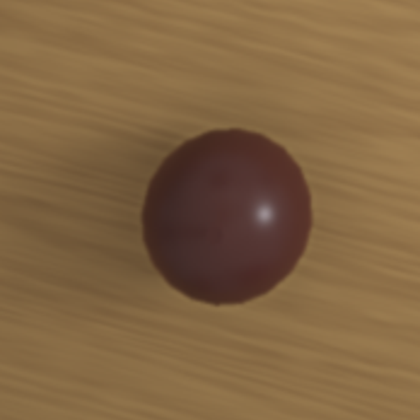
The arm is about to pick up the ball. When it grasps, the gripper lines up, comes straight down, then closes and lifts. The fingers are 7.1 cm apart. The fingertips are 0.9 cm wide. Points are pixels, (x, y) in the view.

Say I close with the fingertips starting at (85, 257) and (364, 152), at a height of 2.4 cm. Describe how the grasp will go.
It's held firmly, and lifts cleanly.
